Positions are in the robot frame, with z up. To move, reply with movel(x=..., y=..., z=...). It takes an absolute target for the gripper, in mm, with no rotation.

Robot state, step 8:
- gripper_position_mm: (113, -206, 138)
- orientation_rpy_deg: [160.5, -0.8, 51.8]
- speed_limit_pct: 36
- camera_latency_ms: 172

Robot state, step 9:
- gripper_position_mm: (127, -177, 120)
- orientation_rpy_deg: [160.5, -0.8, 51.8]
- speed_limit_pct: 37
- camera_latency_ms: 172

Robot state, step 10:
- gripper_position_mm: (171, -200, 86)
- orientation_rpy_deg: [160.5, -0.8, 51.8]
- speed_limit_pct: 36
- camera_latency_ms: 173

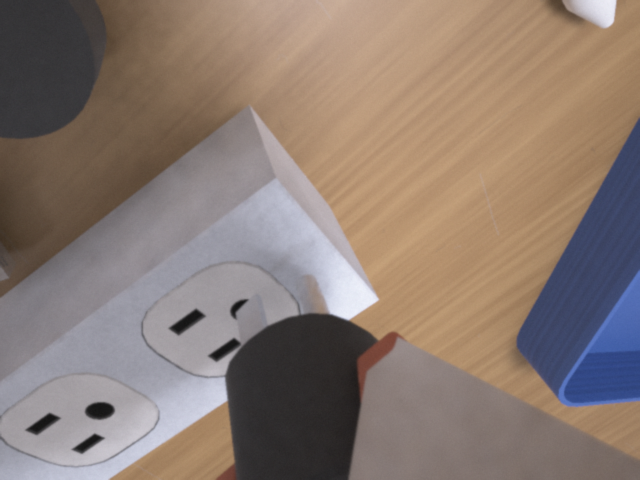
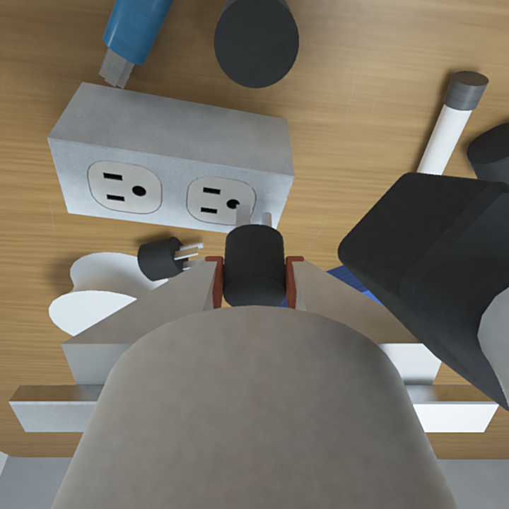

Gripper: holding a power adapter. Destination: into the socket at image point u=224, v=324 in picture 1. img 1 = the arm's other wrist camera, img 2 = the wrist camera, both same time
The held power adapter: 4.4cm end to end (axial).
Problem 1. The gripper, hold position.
movel(x=171, y=-200, z=86)

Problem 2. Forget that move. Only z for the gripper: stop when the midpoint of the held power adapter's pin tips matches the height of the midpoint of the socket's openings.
movel(x=171, y=-200, z=81)
